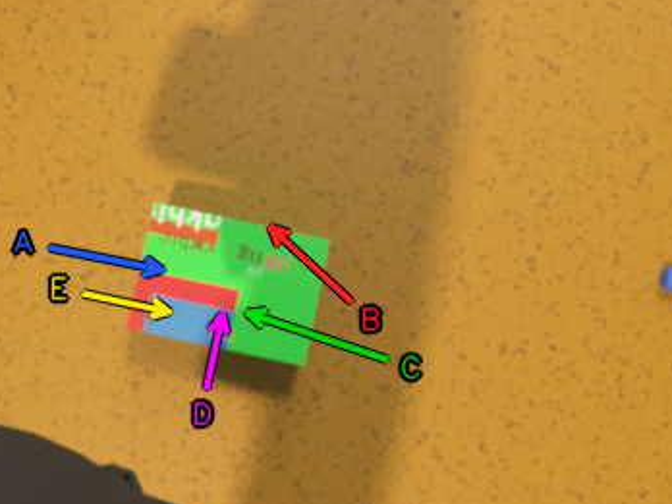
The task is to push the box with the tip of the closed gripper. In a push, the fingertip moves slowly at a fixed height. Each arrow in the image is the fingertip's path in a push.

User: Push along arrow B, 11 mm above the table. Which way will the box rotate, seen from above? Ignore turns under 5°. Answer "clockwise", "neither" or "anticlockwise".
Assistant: anticlockwise
